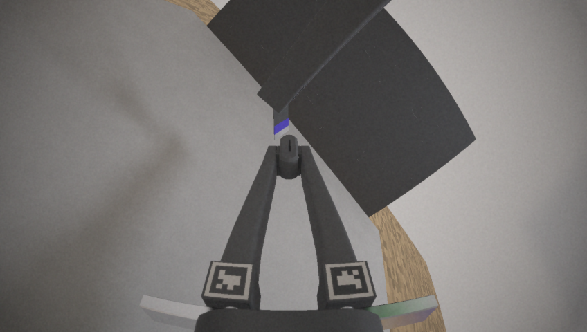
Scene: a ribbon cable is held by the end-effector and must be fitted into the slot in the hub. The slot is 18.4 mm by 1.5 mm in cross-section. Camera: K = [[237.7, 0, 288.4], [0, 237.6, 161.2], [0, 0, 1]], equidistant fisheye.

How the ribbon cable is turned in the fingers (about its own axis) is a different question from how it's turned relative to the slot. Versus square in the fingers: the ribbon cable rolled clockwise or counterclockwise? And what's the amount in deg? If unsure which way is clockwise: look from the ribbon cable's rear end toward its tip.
clockwise, 14 degrees
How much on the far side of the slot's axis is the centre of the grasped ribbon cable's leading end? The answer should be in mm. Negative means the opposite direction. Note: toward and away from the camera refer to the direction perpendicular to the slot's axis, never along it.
-0.2
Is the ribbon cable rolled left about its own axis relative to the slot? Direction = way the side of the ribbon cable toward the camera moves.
yes
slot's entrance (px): (289, 145)
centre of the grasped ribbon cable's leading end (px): (281, 135)
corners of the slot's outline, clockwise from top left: (288, 139), (290, 139), (290, 151), (288, 151)
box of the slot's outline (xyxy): [288, 139, 290, 151]
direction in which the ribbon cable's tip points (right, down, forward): [0.00, 0.84, 0.54]
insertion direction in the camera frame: [0.00, 0.84, 0.54]
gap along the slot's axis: 8.1 mm
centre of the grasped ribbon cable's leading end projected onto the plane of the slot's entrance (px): (281, 145)
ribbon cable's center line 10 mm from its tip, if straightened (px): (281, 121)
